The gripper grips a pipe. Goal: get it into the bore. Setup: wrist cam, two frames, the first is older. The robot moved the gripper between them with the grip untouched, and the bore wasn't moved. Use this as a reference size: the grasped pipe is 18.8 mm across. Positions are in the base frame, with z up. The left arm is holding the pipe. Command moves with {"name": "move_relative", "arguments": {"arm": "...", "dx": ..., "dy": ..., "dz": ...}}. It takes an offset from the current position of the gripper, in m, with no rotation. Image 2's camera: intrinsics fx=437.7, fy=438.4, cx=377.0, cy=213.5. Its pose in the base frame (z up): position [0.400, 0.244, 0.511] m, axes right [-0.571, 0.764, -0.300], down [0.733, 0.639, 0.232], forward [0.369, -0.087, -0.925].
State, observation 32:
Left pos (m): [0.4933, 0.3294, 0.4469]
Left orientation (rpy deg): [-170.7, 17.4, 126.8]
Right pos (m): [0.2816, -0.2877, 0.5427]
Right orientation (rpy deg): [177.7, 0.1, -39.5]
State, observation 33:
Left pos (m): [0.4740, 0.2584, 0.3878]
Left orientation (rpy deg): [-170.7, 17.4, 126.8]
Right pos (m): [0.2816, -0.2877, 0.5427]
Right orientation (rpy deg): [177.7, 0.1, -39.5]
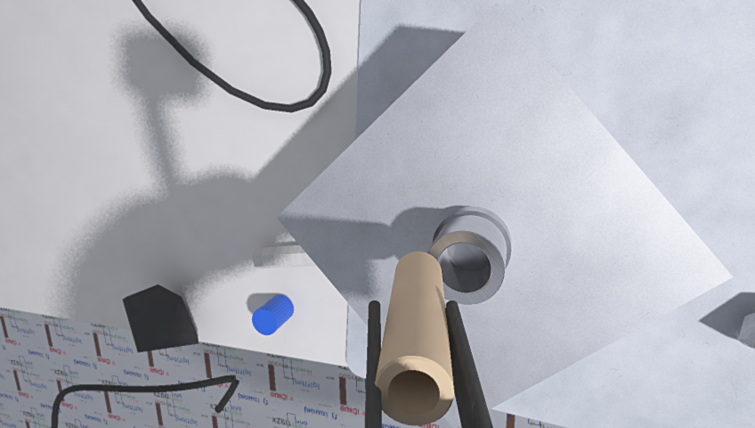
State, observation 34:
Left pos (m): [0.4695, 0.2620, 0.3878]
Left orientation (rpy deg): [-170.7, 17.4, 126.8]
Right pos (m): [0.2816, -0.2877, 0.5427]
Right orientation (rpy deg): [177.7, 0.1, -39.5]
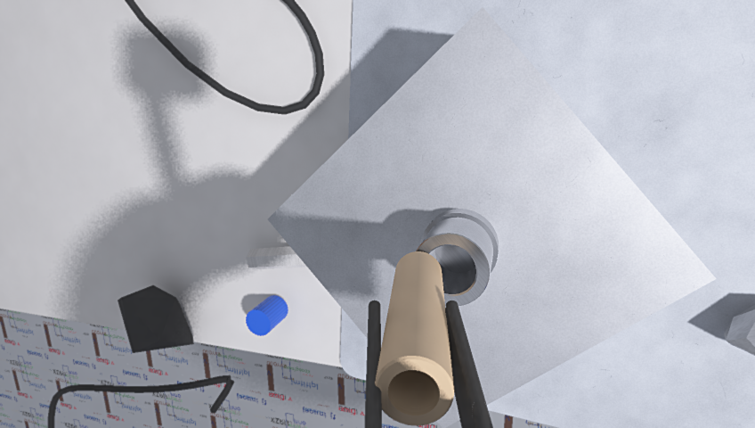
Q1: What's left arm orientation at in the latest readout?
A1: [-170.7, 17.4, 126.8]
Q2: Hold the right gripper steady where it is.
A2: {"name": "move_relative", "arguments": {"arm": "right", "dx": 0.0000, "dy": 0.0000, "dz": 0.0000}}
